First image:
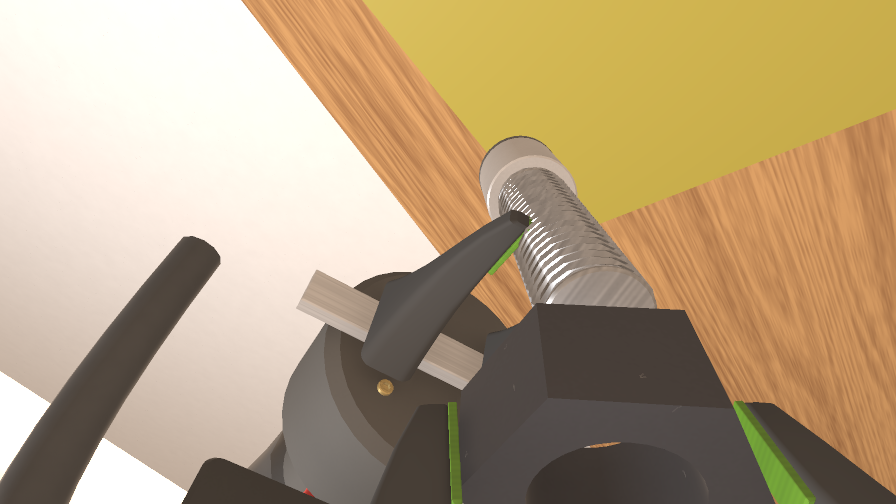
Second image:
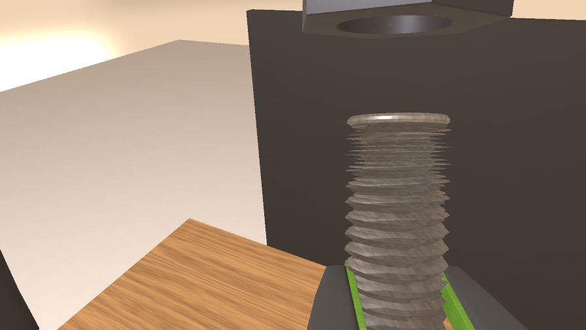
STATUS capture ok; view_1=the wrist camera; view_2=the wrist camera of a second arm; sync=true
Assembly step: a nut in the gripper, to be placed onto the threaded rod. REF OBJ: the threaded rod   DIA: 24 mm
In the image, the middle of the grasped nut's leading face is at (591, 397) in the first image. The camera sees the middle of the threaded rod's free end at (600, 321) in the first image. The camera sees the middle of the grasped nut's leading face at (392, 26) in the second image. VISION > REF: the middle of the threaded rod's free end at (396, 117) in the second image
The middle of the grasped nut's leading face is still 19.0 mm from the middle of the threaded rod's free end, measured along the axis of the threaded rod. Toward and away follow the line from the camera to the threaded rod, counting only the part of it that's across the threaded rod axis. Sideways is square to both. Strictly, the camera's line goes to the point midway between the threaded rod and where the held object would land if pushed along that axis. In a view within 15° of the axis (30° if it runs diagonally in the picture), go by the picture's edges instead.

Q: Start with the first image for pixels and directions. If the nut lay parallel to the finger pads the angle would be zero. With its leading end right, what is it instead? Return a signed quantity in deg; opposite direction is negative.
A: 5
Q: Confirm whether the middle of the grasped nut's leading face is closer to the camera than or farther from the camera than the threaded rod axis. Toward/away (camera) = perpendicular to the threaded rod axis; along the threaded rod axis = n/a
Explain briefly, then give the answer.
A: The first image: leading end at (591, 397), threaded rod at (600, 321)
The second image: leading end at (392, 26), threaded rod at (396, 117)
Let g be the gap along the axis, d the offset away from the first image's camera, and s the offset to the right in the first image
s ≈ -7.4 mm
In the first image it looks 10.6 mm out along the axis: 0.54 g + 0.84 d + 0.05 s = 10.6
In the second image it looks 19.6 mm out along the axis: 1.0 g + 0.02 d - 0.08 s = 19.6
Solving: g = 19.0 mm, d = 0.9 mm
Final answer: Farther
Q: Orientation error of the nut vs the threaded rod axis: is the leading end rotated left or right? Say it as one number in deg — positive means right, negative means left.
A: 8
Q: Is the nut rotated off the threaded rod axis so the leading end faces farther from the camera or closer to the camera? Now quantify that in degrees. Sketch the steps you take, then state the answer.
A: If it were straight, the nut would be seen about 39° from end-on
It's seen about 45° from end-on
Its rear end leans 45 - 39 = 6° farther from the camera, so its leading end points closer to the camera
Final answer: Closer, 6 degrees
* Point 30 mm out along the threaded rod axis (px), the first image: (655, 419)
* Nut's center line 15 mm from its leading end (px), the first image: (607, 471)
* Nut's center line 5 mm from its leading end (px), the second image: (394, 1)
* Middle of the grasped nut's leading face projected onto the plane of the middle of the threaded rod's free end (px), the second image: (391, 114)
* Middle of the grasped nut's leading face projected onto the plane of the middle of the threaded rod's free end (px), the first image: (567, 339)
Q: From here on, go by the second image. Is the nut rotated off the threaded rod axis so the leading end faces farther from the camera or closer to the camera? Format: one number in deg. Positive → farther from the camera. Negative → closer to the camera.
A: 9
